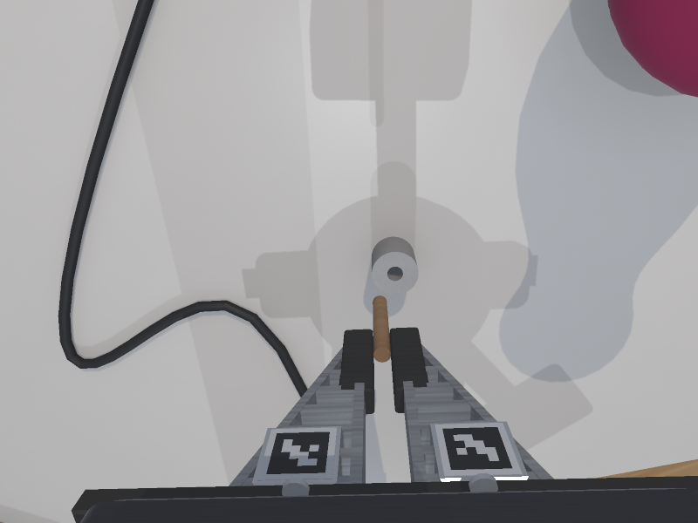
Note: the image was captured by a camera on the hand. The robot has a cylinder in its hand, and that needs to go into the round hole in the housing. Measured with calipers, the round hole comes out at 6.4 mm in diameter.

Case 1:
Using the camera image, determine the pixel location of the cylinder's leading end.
x=379, y=302

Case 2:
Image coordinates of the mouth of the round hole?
x=395, y=273

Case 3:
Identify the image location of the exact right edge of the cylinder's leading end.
x=386, y=301

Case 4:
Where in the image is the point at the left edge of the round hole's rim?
x=387, y=274

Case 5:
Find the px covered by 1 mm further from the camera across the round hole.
2.3

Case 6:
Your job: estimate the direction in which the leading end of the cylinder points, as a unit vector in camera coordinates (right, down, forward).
[0.03, -0.36, 0.93]

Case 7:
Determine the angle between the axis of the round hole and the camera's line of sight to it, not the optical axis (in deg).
23°

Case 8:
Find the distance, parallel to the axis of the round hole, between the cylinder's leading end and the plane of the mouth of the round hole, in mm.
17.7 mm

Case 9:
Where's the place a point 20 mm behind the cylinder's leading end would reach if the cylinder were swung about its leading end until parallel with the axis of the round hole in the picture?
x=380, y=327

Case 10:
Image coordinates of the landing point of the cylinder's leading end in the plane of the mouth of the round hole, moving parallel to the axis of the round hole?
x=378, y=283

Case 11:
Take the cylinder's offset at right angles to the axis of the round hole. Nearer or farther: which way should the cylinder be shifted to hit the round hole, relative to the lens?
Nearer

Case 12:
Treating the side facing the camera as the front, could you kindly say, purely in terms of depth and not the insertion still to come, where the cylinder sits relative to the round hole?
Behind it

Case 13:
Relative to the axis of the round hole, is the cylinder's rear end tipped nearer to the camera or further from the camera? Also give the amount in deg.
Nearer, 1°

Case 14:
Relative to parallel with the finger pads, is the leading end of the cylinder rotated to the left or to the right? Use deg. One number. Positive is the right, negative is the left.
0
